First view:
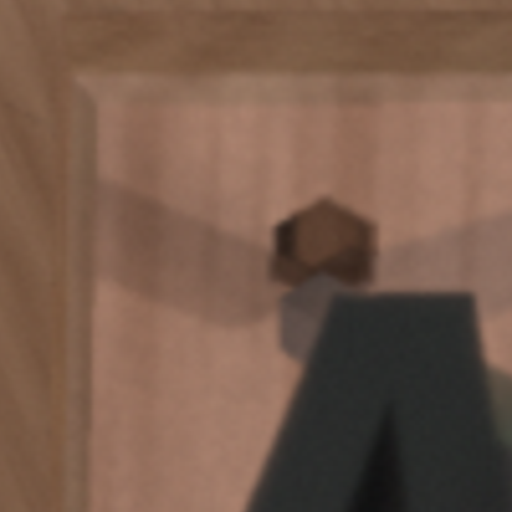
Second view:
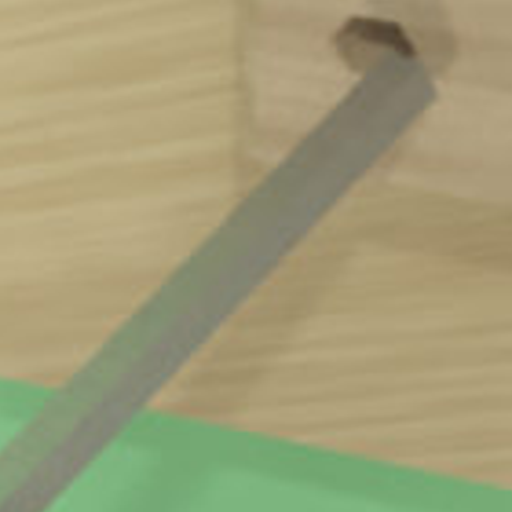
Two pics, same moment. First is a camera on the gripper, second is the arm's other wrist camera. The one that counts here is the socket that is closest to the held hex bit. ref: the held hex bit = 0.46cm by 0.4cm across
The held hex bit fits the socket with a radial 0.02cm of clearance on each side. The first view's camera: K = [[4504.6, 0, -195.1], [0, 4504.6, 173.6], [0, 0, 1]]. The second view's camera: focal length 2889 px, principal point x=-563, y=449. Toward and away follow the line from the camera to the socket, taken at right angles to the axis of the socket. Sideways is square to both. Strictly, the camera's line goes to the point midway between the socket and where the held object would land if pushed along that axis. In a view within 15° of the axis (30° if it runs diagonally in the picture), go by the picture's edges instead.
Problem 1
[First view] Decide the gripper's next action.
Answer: Swing the held hex bit's tail end 5.2° left and 14.0° away from the camera, pivoting on its tip. Shift the held hex bit 1 mm right and 2 mm towards the camera. Then slide it straight in.
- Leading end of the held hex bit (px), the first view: x=321, y=322
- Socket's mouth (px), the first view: x=322, y=254
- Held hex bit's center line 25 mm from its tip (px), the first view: x=398, y=371
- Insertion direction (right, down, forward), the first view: [-0.01, -0.30, 0.95]
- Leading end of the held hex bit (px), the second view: x=406, y=80
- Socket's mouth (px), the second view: x=372, y=50
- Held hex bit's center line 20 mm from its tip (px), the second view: x=221, y=273
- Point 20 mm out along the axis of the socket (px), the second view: x=272, y=263
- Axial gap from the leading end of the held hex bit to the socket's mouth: 2 mm
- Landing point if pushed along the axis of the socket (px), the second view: x=415, y=60
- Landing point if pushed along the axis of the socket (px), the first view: x=316, y=307
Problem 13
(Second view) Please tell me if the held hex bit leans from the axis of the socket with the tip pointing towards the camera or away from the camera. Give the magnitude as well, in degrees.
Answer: 4.4° towards
